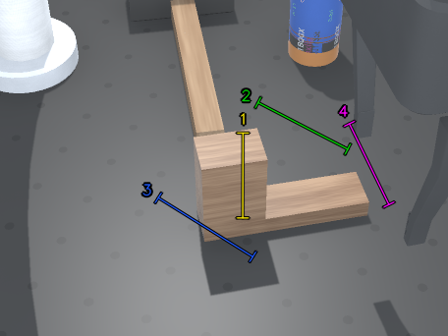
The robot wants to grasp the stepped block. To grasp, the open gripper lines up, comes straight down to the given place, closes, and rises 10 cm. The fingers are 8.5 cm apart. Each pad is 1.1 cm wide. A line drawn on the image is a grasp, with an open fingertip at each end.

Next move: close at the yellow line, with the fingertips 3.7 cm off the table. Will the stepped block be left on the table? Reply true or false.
false
